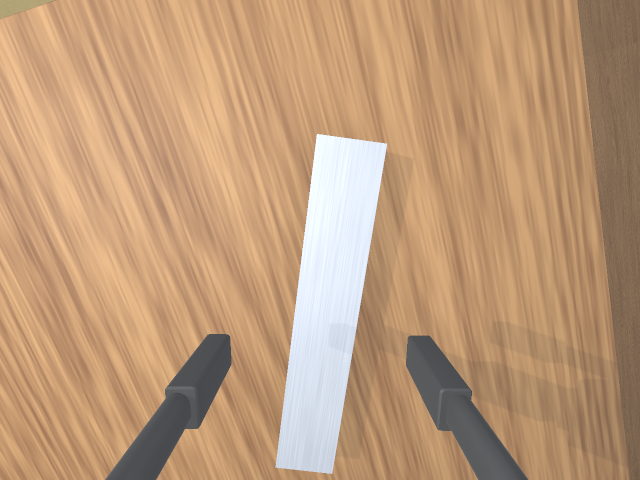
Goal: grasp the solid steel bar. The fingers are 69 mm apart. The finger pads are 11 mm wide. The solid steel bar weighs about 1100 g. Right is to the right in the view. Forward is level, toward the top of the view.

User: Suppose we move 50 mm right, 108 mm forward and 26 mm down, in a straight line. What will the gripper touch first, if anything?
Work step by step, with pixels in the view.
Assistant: Path of the gripper's tip: (318, 350) to (439, 78)
Height above the table: 65 mm to 39 mm
Nothing is in the way.
Answer: Nothing
